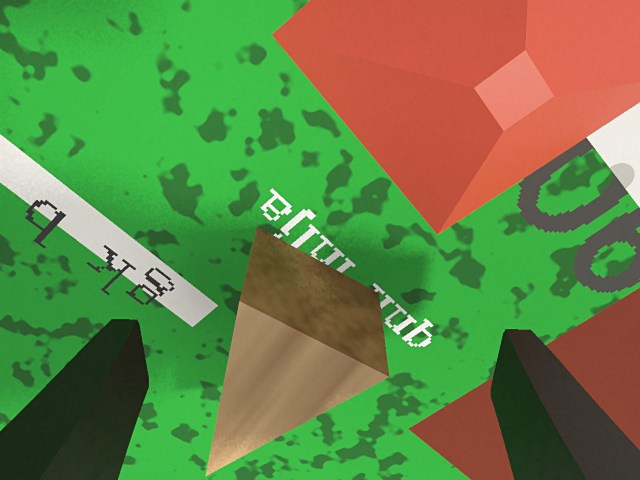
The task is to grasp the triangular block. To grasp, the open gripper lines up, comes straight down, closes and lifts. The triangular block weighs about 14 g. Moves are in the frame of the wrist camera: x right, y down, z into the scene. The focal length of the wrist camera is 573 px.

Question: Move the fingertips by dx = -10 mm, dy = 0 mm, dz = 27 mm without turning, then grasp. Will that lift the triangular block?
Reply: Yes

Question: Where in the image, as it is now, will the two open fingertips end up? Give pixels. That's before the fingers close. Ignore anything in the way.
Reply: (137, 327) and (420, 335)

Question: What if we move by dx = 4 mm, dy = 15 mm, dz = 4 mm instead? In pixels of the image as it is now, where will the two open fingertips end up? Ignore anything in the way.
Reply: (168, 421) and (507, 430)

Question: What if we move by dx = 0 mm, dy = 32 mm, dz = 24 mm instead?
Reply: (174, 466) and (465, 474)

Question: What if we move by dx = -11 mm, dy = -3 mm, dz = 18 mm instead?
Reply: (119, 324) and (424, 332)

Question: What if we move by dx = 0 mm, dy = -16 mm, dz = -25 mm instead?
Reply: (94, 277) and (547, 289)
